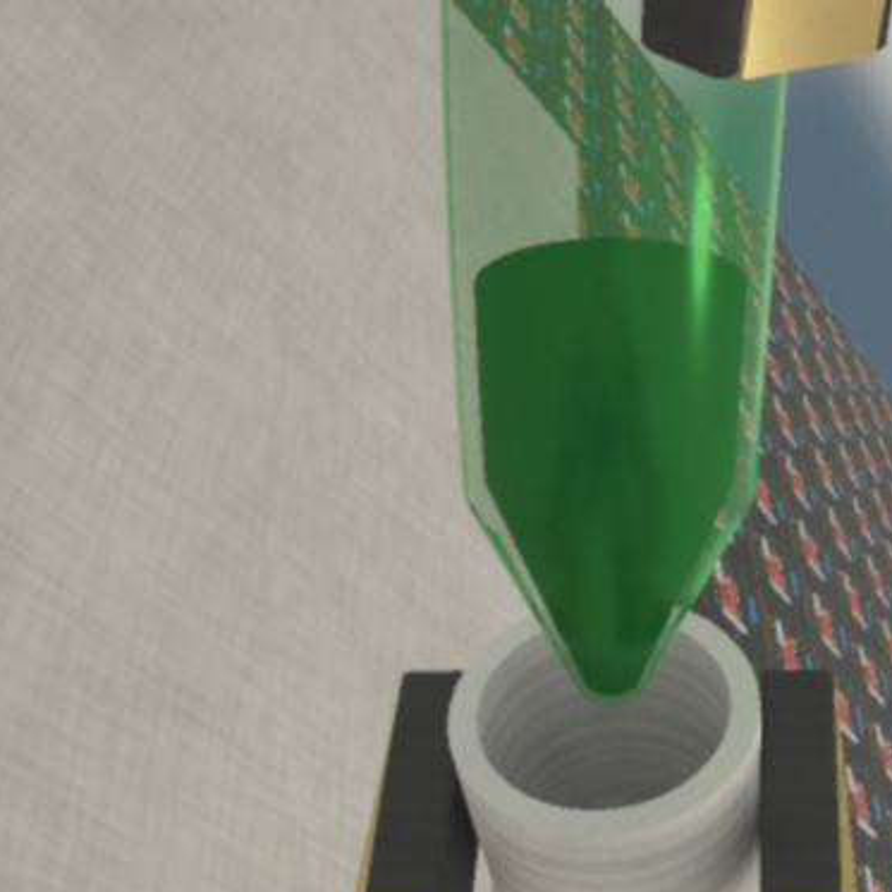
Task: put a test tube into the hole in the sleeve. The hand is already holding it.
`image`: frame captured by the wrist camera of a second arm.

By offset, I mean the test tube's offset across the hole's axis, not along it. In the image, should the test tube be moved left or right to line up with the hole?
Left

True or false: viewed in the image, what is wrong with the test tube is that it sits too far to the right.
True

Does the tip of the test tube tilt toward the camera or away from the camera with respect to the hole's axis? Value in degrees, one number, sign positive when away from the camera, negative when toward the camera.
-9

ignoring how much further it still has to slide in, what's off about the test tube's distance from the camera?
it's too close

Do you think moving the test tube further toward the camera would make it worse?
Yes

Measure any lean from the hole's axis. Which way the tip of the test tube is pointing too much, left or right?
It points too much to the left.

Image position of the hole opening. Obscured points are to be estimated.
[602, 706]

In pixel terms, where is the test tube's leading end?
[611, 685]

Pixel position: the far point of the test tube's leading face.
[608, 666]

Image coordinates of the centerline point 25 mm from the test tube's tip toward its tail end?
[609, 425]

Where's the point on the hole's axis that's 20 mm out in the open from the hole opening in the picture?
[579, 541]

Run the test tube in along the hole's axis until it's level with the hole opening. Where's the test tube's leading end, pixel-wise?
[616, 719]

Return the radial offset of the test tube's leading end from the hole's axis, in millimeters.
2 mm
